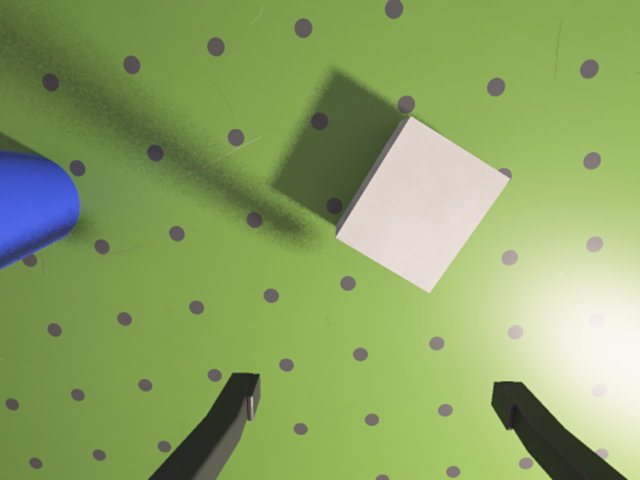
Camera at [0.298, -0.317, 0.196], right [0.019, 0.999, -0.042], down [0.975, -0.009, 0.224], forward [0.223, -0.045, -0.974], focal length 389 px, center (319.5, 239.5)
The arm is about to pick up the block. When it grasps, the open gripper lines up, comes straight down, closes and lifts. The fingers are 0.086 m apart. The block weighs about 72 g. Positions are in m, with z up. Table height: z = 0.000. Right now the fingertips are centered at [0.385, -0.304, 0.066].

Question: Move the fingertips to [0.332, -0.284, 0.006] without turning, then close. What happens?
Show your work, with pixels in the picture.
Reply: Open fingertips: [317, 218] and [493, 221]
Their height above the table: 0.006 m
Way in: clear.
The fingers overlap it by 0.021 m from their tips.
Width at the pads: 0.061 m
Once gripped, the pads press on it about 25° from head-on.
Weight: about 72 g
Center of mass: [414, 204], 0.011 m horizontally from the middle of where it's gripped
The pads can hold that.
Answer: It's held firmly, and lifts cleanly.

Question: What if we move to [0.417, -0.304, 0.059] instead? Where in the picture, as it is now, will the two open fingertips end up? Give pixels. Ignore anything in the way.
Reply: [268, 444] and [478, 452]

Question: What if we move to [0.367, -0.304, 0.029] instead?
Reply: [273, 301] and [463, 306]

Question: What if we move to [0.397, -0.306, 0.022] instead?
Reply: [274, 354] and [450, 359]

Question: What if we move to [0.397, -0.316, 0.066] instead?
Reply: [229, 411] and [454, 419]

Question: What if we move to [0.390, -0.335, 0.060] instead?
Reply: [185, 386] and [402, 393]

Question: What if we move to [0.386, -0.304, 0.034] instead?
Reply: [273, 346] and [464, 351]

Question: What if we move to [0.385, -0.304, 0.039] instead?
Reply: [272, 349] and [467, 355]

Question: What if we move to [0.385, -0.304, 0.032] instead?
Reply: [274, 341] and [462, 346]
